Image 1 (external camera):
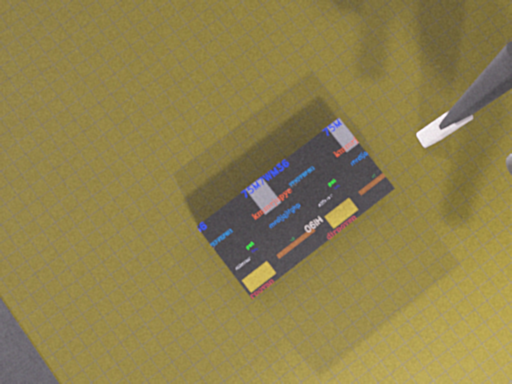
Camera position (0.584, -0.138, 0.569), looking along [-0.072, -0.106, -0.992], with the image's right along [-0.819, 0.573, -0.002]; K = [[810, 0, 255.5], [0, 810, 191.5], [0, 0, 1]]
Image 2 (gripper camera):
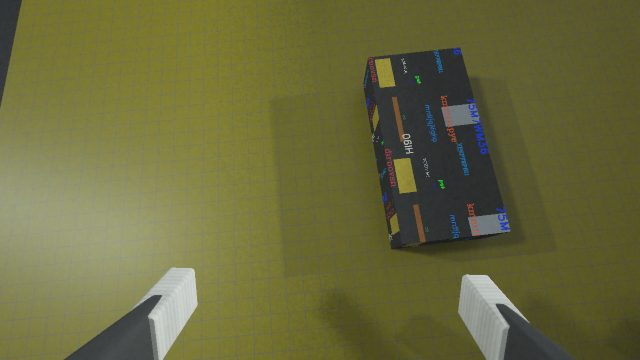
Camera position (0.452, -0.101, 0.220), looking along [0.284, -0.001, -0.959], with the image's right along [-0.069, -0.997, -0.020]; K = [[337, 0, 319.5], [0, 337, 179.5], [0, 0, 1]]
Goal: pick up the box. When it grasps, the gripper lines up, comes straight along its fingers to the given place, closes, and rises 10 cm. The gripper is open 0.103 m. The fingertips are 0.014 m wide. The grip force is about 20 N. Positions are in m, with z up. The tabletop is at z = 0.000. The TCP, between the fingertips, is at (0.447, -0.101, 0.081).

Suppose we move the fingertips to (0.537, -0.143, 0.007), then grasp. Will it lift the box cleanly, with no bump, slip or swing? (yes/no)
no

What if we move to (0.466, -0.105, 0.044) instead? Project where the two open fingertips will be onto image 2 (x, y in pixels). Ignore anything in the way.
(233, 246) and (433, 251)

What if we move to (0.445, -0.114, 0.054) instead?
(245, 289) and (466, 295)
